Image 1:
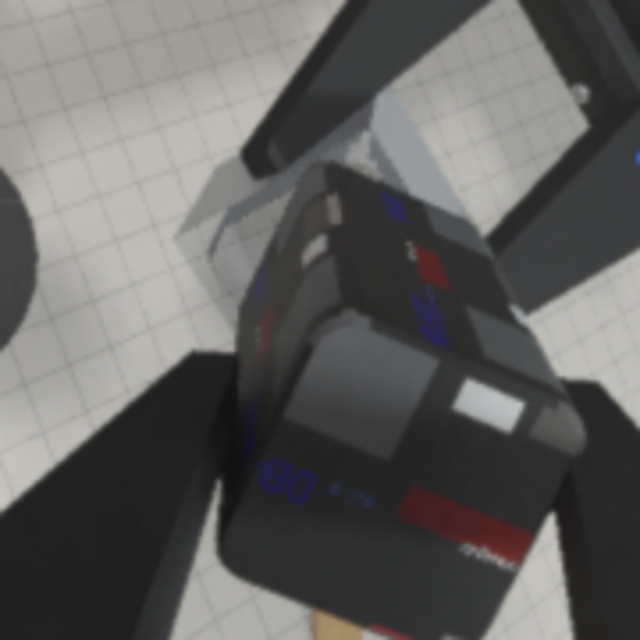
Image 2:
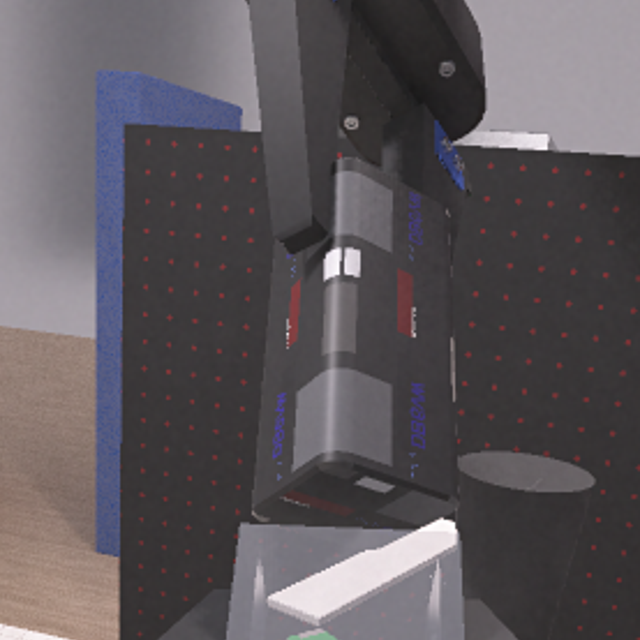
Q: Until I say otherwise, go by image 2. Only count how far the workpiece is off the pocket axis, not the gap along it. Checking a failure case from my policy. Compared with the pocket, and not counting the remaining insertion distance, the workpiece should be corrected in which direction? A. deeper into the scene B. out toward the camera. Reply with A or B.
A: A
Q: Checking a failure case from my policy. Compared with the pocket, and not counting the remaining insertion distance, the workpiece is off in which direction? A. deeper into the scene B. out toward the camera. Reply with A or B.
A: B
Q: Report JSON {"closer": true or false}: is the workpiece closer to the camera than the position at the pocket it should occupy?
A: {"closer": true}
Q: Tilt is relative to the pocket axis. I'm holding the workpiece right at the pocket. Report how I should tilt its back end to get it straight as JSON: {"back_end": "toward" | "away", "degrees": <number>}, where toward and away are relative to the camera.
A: {"back_end": "away", "degrees": 7}
